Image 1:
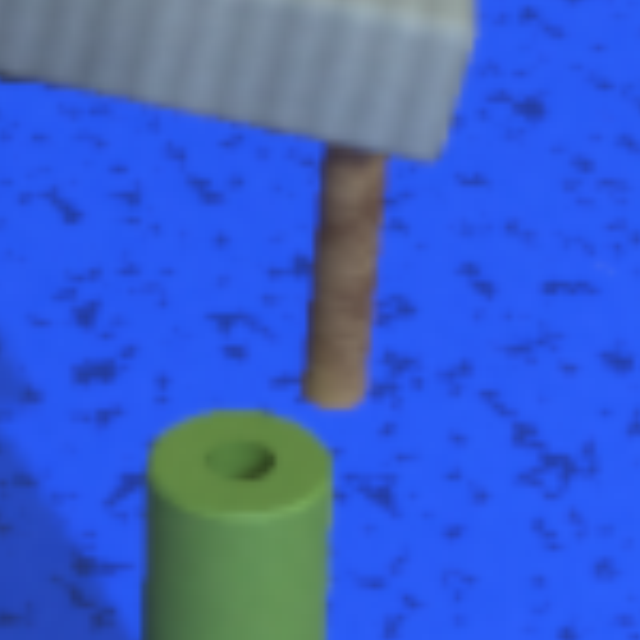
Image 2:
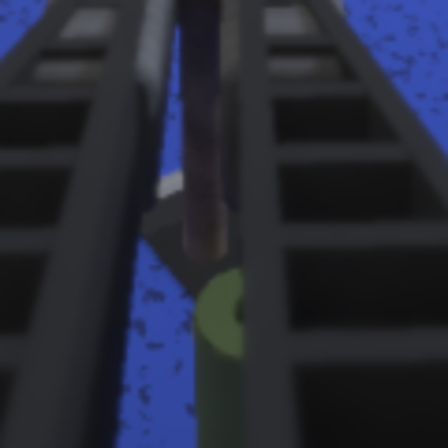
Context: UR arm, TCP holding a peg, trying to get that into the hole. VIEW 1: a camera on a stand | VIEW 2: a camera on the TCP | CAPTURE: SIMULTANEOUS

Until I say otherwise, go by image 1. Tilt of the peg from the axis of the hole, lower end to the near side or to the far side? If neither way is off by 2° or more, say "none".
none

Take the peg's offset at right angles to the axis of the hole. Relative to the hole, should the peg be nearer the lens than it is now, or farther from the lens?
Nearer

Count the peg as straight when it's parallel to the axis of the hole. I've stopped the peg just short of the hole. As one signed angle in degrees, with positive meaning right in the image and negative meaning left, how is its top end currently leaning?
2°

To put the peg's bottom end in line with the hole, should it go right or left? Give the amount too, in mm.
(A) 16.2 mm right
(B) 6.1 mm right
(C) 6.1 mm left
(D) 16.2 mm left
C
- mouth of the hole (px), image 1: [240, 460]
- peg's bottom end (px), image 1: [333, 391]
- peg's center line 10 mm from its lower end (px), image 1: [344, 270]
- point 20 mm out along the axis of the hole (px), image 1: [249, 215]
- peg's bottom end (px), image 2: [205, 247]
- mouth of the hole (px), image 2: [256, 310]
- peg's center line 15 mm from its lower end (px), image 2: [203, 126]
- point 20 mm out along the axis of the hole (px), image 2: [255, 148]
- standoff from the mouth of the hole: 2.4 mm
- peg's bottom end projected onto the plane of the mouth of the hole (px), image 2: [205, 265]
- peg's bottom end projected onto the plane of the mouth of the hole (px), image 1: [331, 420]

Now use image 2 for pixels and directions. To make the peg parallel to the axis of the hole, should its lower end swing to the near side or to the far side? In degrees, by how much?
2° to the far side

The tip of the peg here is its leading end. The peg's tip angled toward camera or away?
toward
